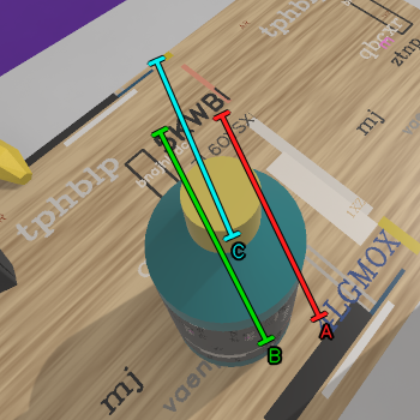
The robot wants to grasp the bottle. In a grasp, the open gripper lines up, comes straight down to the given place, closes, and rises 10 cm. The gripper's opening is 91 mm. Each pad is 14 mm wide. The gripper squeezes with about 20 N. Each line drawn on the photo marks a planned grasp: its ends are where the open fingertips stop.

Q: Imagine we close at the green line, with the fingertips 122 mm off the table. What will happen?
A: It's held firmly, and lifts cleanly.
